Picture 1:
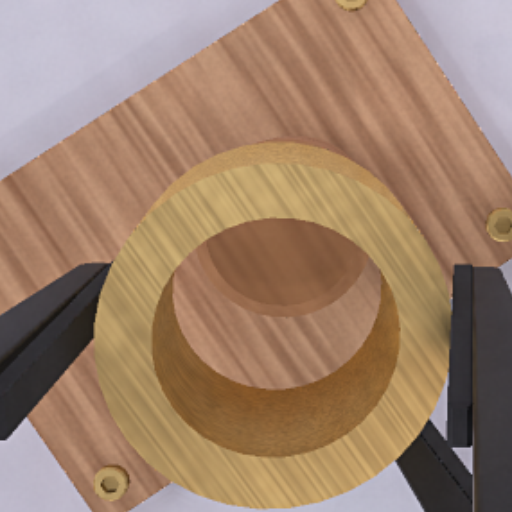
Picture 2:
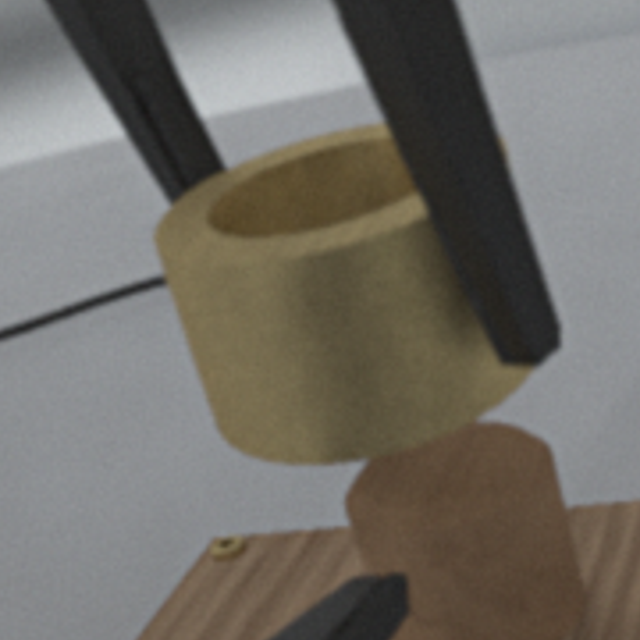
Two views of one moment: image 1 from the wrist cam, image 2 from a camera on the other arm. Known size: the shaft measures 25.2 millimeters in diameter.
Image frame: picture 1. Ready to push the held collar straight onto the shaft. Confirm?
Not yet. Tilt the held collar's back end 5 deg left and 4 deg up in the image, pivoting on its leading end. Move the held collar 0.8 mm left and 5.9 mm up in the image. Then slide it straight on.
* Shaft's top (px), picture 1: (282, 229)
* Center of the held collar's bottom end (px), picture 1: (278, 289)
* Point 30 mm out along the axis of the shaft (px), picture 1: (256, 260)
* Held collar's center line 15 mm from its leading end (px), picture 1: (278, 321)
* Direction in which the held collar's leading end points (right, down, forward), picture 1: [-0.14, -0.10, 0.98]
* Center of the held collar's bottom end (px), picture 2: (378, 371)
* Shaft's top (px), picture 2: (443, 461)
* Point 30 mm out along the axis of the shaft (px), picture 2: (380, 213)
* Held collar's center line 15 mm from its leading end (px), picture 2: (343, 245)
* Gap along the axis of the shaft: 14.1 mm
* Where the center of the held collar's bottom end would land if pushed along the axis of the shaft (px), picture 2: (410, 486)
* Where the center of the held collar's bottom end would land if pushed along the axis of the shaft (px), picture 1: (288, 272)
